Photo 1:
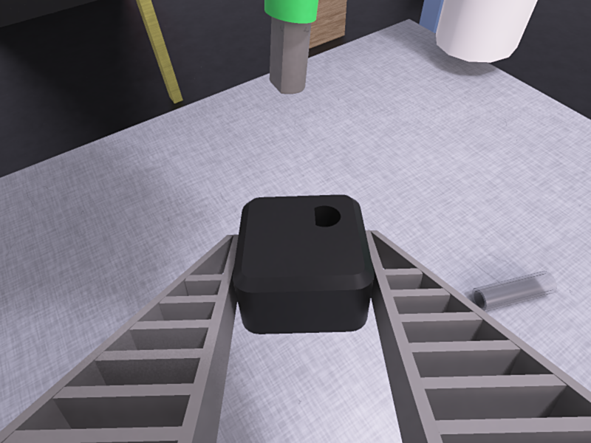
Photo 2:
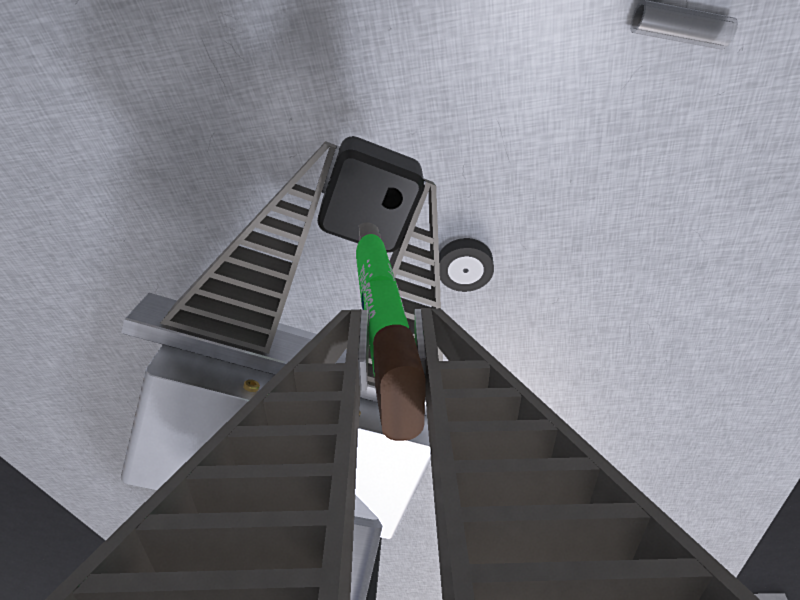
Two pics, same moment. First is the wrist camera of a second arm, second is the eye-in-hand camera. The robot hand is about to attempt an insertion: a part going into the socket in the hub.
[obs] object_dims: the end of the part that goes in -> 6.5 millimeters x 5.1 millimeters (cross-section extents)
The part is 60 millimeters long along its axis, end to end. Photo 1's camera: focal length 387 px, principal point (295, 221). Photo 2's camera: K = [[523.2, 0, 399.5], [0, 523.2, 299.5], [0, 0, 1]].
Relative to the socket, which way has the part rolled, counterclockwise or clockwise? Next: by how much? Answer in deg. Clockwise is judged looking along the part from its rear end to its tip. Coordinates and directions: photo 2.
Counterclockwise, 22 degrees

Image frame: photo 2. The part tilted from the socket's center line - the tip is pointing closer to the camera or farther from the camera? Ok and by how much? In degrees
Closer, 1 degree

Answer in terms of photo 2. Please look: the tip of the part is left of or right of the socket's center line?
Left

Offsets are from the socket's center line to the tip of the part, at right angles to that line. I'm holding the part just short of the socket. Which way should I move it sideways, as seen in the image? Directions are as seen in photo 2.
Right.

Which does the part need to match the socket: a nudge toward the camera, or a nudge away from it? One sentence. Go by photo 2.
It needs a nudge away from the camera.
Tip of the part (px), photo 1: (285, 86)
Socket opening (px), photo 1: (324, 216)
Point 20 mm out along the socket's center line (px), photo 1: (326, 132)
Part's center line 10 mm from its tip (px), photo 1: (289, 19)
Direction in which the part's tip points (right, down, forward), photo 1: [-0.08, 0.76, 0.65]
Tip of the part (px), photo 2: (366, 233)
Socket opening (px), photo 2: (391, 198)
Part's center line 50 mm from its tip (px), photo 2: (394, 363)
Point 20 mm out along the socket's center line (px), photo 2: (392, 226)
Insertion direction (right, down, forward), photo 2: [-0.03, -0.54, 0.84]
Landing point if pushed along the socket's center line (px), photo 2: (368, 191)
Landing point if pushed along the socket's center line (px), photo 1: (292, 218)
